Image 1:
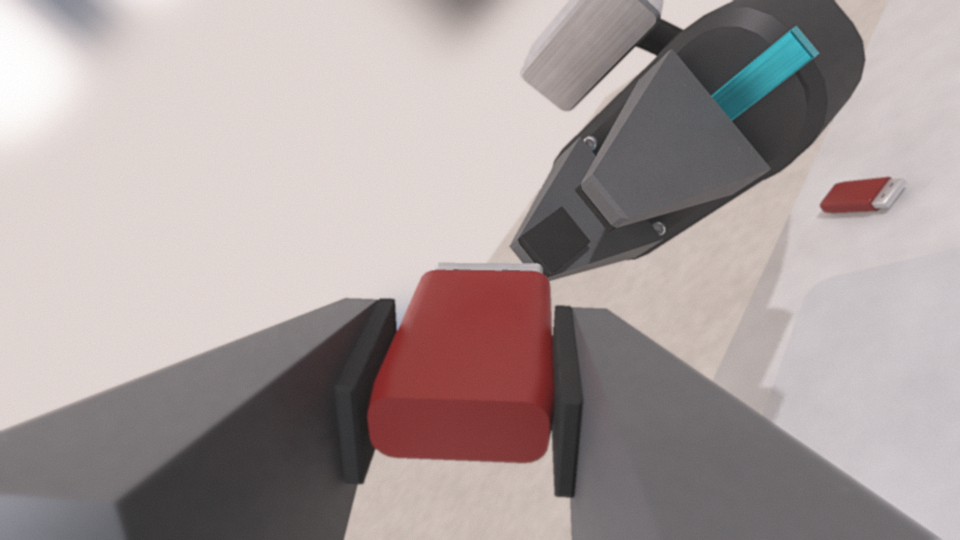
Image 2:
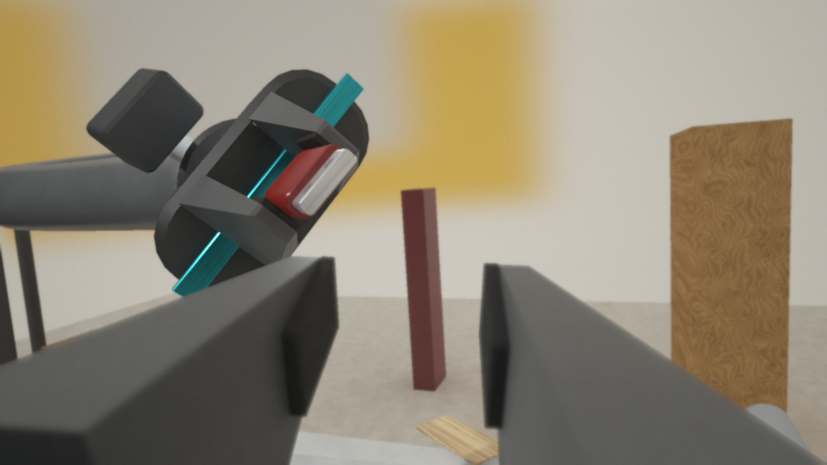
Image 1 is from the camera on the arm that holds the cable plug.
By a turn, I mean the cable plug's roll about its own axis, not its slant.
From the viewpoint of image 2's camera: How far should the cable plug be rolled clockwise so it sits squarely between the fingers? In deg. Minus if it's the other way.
-2

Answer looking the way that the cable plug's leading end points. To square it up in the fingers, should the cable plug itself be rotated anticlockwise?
No
